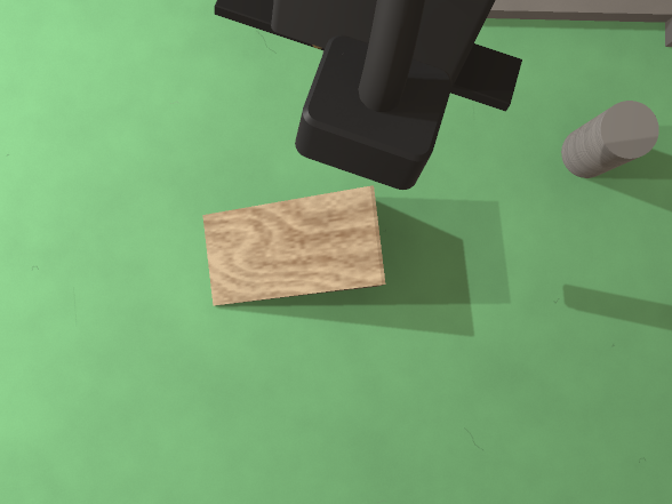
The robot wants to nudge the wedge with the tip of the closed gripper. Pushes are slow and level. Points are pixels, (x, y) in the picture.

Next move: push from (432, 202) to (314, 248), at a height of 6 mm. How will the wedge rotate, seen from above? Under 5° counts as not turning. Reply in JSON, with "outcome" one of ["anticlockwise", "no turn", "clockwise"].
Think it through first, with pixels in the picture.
In the picture, it goes mostly left.
The center of mass is at (315, 246).
The push's line passes through the center of mass.
Pushing left, through the center of mass, slides it with almost no turn.
Answer: {"outcome": "no turn"}
